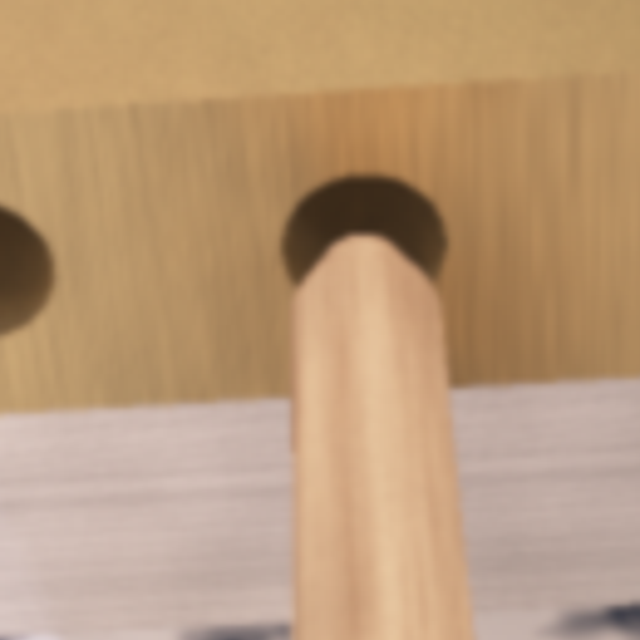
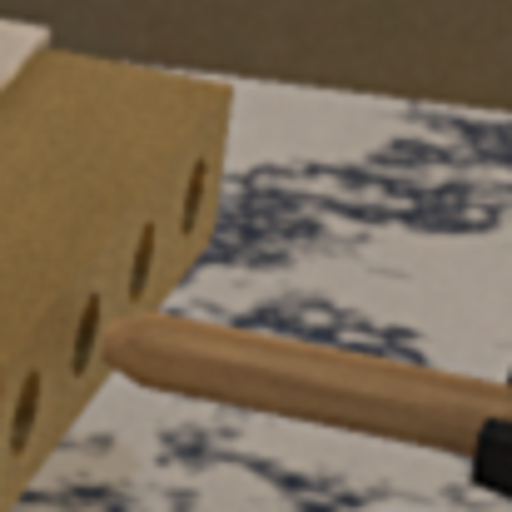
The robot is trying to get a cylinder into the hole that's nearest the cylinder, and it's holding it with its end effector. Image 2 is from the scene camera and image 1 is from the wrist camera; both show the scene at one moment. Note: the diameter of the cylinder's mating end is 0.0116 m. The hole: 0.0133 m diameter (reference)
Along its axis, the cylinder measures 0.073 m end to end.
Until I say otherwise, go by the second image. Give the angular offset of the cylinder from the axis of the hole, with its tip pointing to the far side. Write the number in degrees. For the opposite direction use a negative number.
0

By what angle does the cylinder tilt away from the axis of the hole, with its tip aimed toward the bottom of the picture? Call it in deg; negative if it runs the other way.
0

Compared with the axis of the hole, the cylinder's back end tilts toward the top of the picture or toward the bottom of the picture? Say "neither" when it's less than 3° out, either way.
neither
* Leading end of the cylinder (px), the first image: (362, 269)
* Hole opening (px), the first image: (364, 246)
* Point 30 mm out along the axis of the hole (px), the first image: (376, 472)
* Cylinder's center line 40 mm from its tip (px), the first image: (381, 595)
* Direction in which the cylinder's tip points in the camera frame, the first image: [0.02, -0.61, 0.79]
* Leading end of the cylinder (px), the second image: (106, 340)
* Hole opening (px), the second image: (86, 335)
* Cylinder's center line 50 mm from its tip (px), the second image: (429, 408)
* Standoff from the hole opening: 3.4 mm
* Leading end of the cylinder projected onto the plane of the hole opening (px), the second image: (85, 336)
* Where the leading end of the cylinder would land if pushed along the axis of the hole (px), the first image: (361, 247)
